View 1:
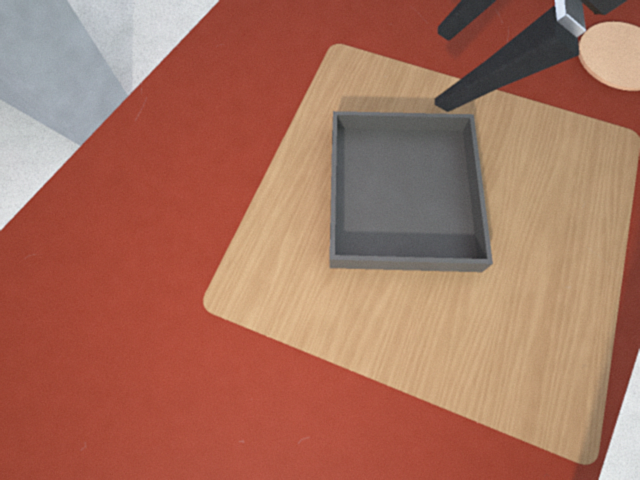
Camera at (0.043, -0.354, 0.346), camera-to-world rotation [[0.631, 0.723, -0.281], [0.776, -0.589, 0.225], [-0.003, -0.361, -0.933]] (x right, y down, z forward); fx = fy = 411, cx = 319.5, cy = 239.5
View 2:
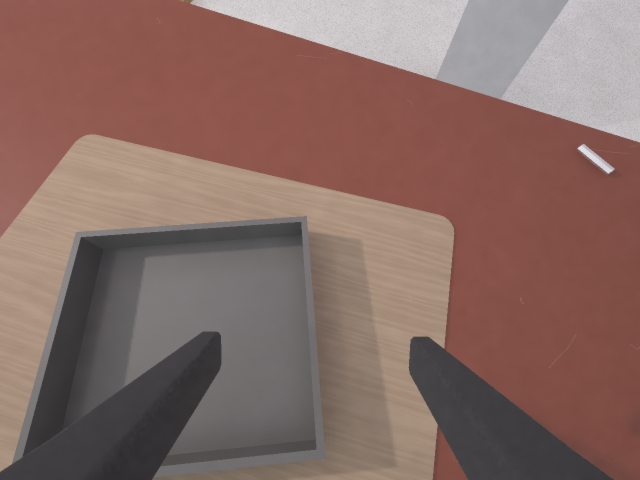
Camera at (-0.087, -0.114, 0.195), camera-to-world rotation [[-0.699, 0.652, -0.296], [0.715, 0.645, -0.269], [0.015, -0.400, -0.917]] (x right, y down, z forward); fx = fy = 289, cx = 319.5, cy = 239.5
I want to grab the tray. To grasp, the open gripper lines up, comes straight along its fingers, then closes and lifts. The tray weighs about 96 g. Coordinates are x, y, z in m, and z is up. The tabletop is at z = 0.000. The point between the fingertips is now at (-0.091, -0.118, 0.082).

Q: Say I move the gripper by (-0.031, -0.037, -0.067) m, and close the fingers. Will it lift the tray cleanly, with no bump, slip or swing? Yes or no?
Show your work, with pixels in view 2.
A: Open fingertips: (255, 274) and (361, 277)
Their height above the table: 0.014 m
Way in: clear.
The fingers overlap it by 0.015 m from their tips.
Width at the pads: 0.005 m
Once gripped, the pads press on it head-on.
Weight: about 96 g
Center of mass: (194, 332)
The pads can hold that.
Answer: Yes

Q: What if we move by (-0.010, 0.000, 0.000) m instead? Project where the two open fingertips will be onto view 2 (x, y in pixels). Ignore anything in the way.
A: (241, 330) and (424, 334)

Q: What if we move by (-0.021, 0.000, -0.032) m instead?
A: (274, 320) and (416, 323)
